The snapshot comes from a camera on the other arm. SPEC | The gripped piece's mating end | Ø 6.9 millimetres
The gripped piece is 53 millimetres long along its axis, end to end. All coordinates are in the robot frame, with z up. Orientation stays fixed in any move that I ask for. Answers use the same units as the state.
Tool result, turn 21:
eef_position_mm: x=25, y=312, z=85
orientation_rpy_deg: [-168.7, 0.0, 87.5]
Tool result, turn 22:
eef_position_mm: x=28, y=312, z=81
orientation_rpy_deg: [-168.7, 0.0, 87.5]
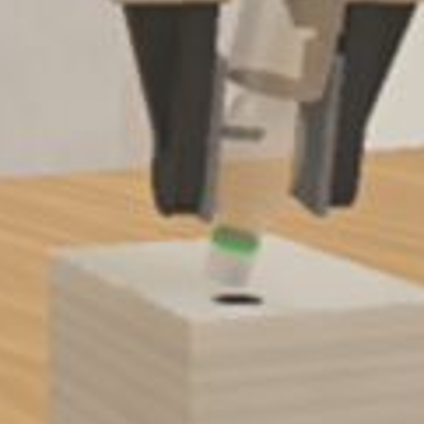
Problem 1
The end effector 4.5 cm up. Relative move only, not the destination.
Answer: x=0, y=0, z=45
